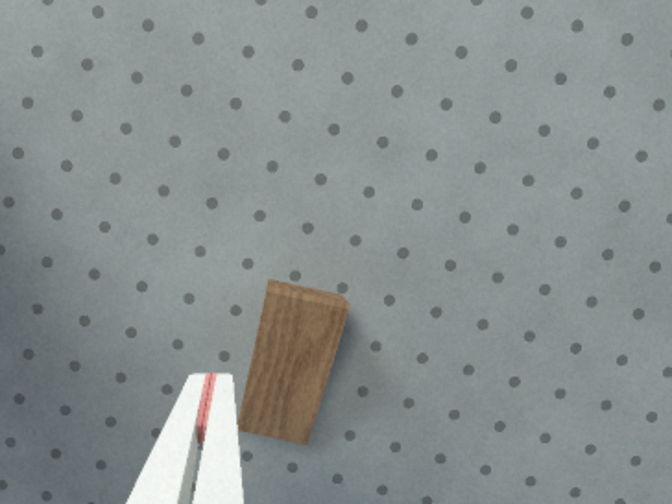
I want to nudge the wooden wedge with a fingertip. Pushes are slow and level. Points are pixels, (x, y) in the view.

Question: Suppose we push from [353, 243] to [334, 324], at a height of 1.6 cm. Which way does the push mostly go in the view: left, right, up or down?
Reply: down

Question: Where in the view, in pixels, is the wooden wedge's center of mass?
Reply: [293, 347]

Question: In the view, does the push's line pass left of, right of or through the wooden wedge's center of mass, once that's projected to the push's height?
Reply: Right of it

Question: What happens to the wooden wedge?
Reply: It slides, and turns clockwise by about 10° (seen from above).
